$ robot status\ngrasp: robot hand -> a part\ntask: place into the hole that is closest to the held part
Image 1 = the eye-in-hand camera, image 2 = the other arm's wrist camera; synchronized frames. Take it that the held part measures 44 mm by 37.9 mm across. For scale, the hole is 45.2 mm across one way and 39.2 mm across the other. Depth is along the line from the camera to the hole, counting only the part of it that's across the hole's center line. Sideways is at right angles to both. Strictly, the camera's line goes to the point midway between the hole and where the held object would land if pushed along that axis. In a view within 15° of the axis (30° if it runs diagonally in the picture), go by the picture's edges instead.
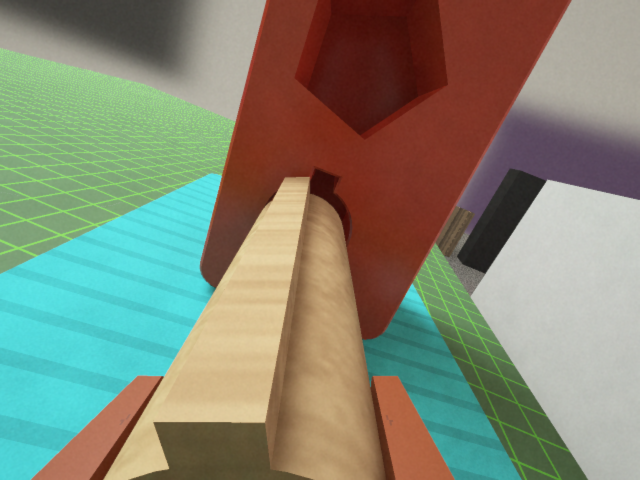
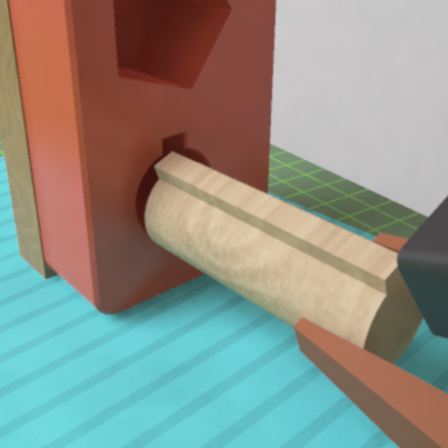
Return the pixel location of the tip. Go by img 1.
(299, 234)

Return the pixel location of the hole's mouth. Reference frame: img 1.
(306, 227)

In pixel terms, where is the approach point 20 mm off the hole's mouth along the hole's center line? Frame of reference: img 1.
(300, 243)

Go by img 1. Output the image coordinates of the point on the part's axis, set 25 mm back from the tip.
(294, 262)

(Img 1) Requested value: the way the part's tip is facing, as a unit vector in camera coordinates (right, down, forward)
[0.01, -0.40, 0.92]

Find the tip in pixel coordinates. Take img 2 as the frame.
(180, 204)

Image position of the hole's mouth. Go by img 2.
(175, 194)

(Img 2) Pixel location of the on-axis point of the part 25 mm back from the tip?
(223, 227)

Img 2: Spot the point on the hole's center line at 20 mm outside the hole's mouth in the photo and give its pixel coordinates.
(206, 210)

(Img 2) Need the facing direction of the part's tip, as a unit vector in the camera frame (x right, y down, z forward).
[-0.67, -0.35, 0.66]

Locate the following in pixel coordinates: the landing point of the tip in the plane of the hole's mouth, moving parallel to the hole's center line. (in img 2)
(173, 200)

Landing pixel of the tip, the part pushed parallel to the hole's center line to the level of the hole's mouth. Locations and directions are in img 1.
(301, 230)

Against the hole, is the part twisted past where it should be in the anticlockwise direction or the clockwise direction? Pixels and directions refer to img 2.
anticlockwise

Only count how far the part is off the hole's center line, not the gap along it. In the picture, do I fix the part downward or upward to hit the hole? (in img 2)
Fix it upward in the picture.

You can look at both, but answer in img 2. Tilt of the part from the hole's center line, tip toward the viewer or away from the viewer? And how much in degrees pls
4° toward

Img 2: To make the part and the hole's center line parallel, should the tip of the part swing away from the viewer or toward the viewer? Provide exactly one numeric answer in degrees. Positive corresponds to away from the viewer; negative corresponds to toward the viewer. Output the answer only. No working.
4

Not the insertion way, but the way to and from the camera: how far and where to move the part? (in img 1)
2.3 mm closer to the camera

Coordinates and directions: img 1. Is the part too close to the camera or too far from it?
Too far
